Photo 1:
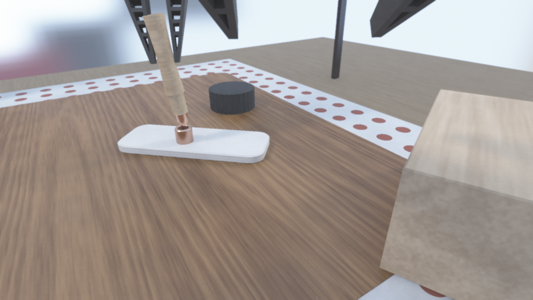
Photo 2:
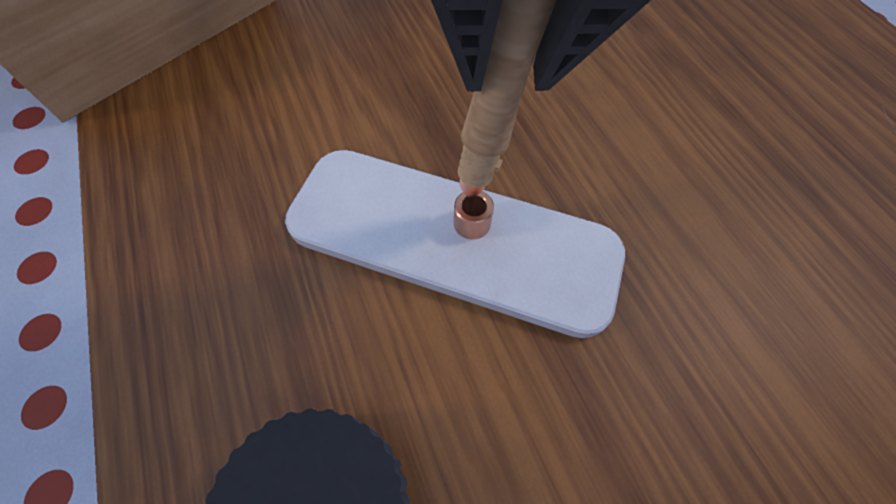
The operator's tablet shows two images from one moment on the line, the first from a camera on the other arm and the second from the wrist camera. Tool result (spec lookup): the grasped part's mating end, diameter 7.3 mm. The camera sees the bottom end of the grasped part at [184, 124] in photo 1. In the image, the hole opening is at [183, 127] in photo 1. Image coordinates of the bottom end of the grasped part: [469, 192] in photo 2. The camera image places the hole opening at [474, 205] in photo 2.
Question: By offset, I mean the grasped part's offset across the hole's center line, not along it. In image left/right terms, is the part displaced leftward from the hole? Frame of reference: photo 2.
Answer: Yes
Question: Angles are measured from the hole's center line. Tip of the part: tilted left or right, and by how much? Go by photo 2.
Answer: Left by 6.3°
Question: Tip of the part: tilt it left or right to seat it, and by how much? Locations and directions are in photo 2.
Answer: Right by 6.3°
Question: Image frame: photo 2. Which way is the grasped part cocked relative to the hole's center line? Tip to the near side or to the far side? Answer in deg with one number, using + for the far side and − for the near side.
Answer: -1.1
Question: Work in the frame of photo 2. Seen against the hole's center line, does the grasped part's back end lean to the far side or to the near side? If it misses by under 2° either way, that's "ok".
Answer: ok
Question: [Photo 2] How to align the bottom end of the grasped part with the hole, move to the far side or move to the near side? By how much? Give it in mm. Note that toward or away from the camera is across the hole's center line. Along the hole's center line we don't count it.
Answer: Near side, 2.3 mm
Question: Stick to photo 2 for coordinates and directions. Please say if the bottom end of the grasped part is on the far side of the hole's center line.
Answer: Yes
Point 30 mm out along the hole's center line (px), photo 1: [176, 84]
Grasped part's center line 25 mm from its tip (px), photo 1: [174, 89]
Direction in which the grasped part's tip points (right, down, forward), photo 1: [0.12, 0.86, 0.50]
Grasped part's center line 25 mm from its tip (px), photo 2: [487, 132]
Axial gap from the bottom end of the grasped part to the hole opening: 2.9 mm
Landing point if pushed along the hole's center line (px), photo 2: [469, 198]
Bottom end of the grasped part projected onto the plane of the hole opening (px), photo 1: [184, 128]
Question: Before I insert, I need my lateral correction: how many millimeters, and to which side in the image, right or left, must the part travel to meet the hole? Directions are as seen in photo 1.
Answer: 1.1 mm, left
